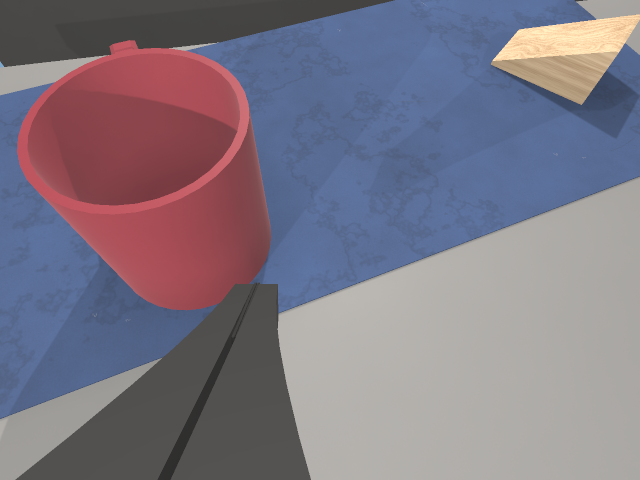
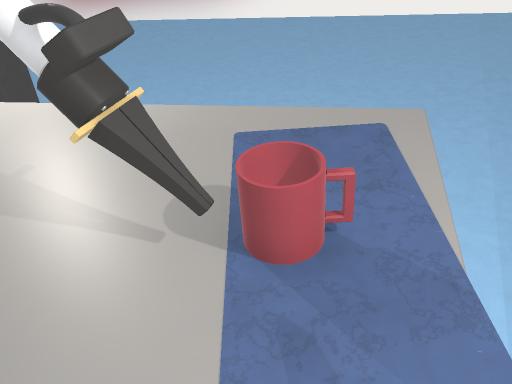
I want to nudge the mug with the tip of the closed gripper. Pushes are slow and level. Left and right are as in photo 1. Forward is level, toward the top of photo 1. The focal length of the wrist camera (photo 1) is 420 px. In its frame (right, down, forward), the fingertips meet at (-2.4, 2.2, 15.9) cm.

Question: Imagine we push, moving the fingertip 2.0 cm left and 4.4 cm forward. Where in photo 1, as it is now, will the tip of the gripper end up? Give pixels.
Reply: (218, 203)

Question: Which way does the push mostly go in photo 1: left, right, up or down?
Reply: up

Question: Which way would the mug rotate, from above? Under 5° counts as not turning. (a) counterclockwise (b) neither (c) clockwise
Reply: a

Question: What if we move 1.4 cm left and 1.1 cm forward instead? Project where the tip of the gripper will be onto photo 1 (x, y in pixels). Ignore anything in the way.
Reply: (223, 273)

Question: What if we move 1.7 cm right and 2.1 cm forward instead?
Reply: (303, 250)

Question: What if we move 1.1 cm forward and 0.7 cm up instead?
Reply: (257, 263)
